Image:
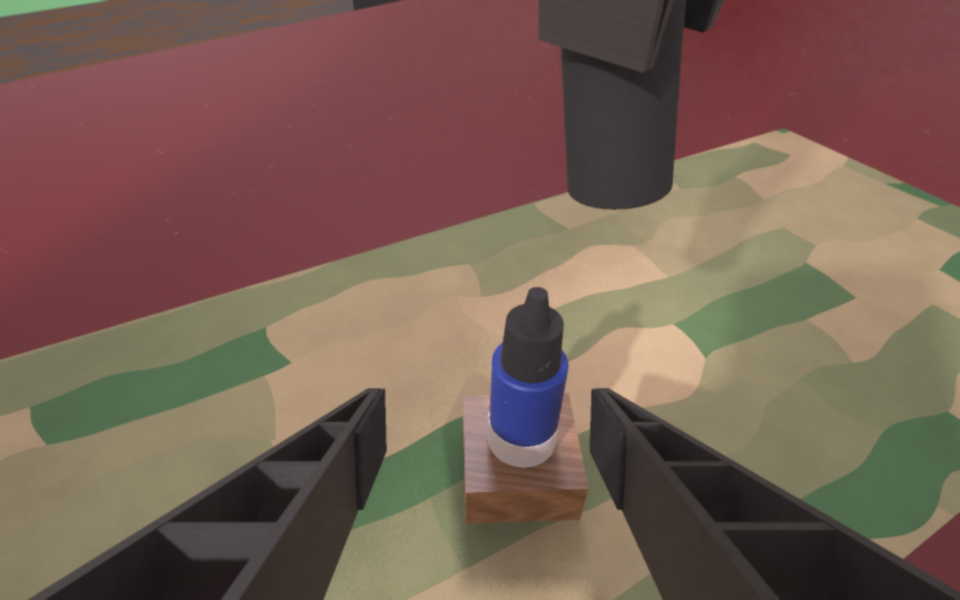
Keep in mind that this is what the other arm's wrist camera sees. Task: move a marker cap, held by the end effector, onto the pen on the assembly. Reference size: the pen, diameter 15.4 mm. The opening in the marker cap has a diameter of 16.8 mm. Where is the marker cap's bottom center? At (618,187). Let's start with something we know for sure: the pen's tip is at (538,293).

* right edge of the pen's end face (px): (548,294)
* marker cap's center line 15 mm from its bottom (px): (619,106)
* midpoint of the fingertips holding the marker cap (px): (631,33)
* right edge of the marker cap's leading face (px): (672,185)
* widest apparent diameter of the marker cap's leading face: 105 px
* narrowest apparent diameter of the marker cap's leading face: 43 px
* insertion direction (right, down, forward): [-0.02, 0.74, 0.67]
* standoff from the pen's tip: 30 mm
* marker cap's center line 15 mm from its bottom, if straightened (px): (635,108)
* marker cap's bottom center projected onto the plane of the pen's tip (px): (594,305)

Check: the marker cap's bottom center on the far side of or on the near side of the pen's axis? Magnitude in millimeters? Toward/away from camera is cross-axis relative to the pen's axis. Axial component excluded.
1 mm to the near side

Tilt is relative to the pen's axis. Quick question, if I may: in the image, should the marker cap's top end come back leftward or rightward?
It should come back 10° rightward.

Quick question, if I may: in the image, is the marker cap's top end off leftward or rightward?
It is off 10° leftward.

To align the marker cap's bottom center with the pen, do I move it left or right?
left

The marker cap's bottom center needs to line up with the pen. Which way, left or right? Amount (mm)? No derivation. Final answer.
13 mm left

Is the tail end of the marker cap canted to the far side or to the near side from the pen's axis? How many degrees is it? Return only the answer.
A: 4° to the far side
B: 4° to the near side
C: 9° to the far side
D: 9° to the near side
A

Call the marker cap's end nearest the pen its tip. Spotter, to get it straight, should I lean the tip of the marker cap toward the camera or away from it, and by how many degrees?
Away from the camera, 4°
